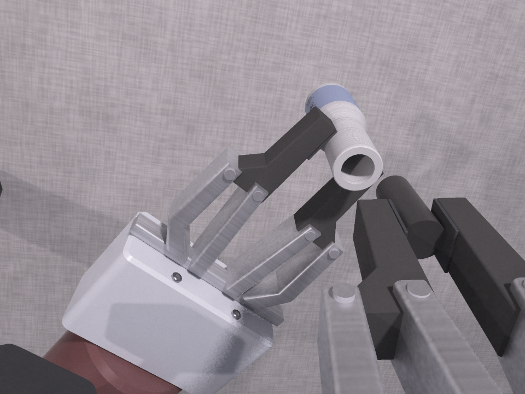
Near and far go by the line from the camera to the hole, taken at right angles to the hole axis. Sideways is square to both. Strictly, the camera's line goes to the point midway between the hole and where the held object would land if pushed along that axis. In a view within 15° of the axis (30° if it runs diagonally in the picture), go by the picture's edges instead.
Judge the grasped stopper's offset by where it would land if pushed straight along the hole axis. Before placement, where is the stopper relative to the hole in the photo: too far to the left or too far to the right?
It's too far to the right.
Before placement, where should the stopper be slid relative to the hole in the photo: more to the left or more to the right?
It should be slid more to the left.
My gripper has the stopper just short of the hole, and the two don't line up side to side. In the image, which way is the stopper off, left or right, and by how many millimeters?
Right, 7.1 mm
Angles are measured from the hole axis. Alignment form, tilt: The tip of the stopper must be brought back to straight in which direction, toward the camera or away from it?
The tip must be brought back 2° toward the camera.
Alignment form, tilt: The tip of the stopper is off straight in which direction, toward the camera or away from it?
The tip is off straight by 2° away from the camera.
